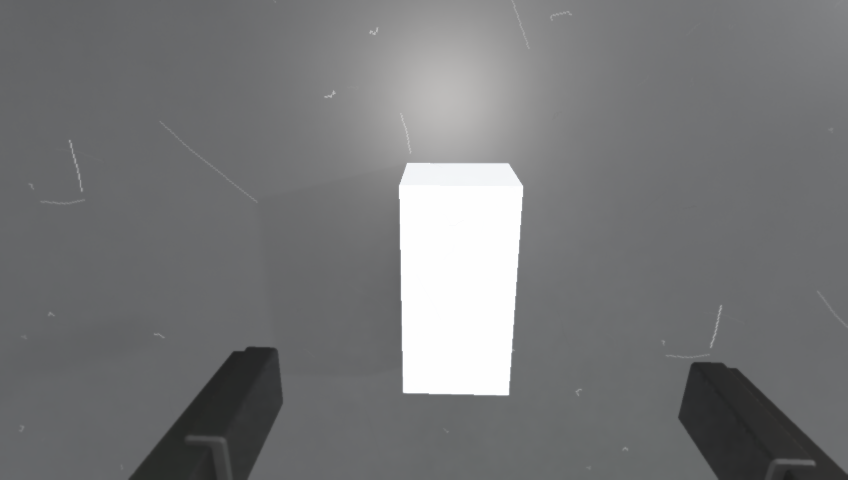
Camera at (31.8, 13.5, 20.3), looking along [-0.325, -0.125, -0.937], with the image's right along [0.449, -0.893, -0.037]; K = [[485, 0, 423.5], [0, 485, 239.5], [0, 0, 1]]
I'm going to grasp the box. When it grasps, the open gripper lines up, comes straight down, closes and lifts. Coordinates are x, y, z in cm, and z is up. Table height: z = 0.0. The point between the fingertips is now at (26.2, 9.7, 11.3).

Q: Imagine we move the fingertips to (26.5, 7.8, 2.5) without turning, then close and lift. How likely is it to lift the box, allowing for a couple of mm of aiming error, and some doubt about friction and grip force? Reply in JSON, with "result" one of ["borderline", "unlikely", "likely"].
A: {"result": "likely"}

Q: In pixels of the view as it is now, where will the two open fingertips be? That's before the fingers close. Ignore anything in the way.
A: (397, 254) and (622, 260)

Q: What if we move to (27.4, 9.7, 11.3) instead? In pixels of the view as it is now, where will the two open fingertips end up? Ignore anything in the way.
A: (300, 335) and (718, 349)

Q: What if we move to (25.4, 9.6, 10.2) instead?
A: (285, 377) and (642, 389)
